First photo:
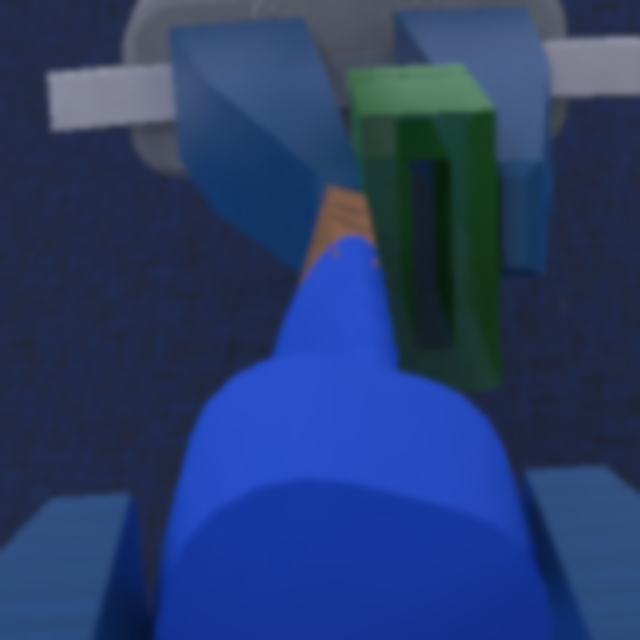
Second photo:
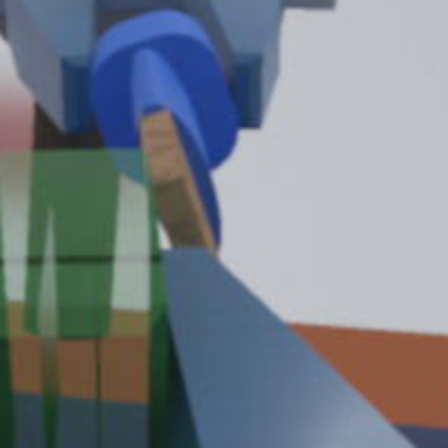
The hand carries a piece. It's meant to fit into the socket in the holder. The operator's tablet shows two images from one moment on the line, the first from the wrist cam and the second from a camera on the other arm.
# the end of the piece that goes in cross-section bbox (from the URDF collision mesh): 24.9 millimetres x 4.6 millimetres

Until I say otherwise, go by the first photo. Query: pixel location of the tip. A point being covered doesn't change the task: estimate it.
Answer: (318,284)

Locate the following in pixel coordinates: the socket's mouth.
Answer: (433,256)

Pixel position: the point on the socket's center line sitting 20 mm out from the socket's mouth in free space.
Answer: (448,303)

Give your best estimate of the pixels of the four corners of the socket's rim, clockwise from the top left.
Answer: (409,159), (450,157), (455,349), (416,351)

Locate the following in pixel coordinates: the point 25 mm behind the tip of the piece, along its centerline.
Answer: (322,352)

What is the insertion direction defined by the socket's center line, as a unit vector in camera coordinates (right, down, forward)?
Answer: [-0.01, -0.44, 0.90]

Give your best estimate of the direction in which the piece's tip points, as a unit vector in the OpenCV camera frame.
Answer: [-0.01, -0.45, 0.90]

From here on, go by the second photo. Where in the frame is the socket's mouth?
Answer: (77,299)

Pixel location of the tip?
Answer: (194,263)

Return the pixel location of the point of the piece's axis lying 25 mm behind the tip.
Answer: (181,193)

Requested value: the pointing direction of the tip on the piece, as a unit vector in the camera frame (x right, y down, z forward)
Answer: [-0.05, 0.45, -0.89]

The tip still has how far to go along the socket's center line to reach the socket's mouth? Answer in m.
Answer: 0.009 m

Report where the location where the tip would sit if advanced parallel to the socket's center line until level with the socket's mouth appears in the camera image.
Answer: (201,297)

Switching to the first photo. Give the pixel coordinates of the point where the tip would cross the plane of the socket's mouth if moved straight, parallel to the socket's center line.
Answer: (317,262)

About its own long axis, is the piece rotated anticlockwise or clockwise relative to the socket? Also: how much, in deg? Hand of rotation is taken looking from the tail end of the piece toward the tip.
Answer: 19° clockwise

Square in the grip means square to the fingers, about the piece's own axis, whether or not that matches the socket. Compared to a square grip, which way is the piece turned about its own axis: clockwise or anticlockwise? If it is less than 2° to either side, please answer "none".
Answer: Clockwise
